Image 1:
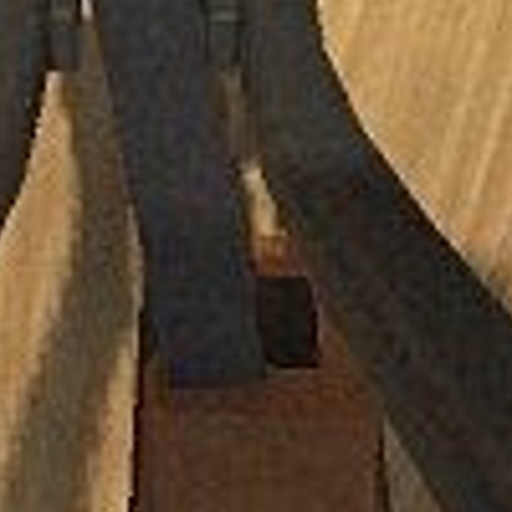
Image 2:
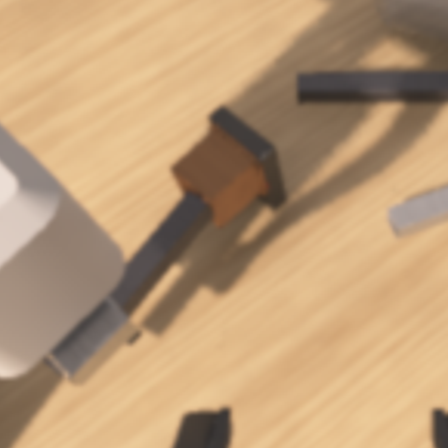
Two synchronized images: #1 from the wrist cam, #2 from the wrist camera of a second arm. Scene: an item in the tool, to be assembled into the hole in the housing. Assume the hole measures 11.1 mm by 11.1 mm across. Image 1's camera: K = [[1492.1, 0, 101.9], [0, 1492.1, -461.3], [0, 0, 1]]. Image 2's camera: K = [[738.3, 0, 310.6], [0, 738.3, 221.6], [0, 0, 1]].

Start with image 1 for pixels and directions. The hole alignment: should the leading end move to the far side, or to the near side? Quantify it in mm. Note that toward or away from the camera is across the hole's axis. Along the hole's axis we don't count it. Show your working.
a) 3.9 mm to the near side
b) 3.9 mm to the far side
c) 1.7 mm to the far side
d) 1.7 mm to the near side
Image 1: leading end at (215, 342), hole at (263, 319)
Image 2: leading end at (200, 203), hole at (195, 198)
Let g be the gap along the axis, d the offset away from image 1's camera, and s the offset to the right in image 1
s ≈ -4.8 mm
In image 1 it looks -2.5 mm out along the axis: 0.64 g + 0.77 d + 0.02 s = -2.5
In image 2 it looks -0.2 mm out along the axis: 0.98 g + 0.17 d + 0.09 s = -0.2
Solving: g = 0.9 mm, d = -3.9 mm
Answer: b
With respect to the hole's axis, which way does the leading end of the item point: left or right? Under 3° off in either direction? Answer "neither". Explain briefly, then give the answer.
Leading end at (215, 342)
30 mm back along its center line: (173, 115)
If it were straight, that would be at (220, 114)
The difference has a component of 46.9 px left
At about 10.59 px/mm, that's 46.9 / 10.59 = 4.4 mm
Its tail end leans asin(4.4 / 30) = 8° that way, so its leading end points right
Answer: right
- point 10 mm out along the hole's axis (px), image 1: (266, 248)
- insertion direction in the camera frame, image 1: [0.01, 0.92, 0.38]
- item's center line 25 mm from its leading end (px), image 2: (155, 257)
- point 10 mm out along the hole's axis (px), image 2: (175, 217)
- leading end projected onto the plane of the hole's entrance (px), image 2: (202, 201)
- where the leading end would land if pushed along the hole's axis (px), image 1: (215, 348)
